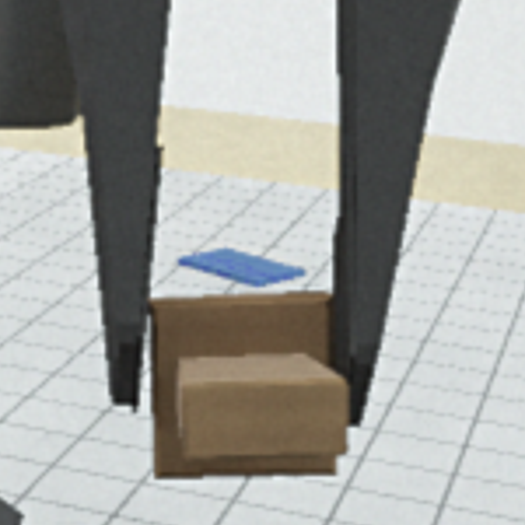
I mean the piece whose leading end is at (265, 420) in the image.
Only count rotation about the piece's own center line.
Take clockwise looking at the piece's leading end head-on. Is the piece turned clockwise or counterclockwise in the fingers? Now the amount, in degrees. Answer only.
7 deg counterclockwise
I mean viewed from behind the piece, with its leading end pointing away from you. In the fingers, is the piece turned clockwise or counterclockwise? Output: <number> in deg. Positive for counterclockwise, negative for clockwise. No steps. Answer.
-7
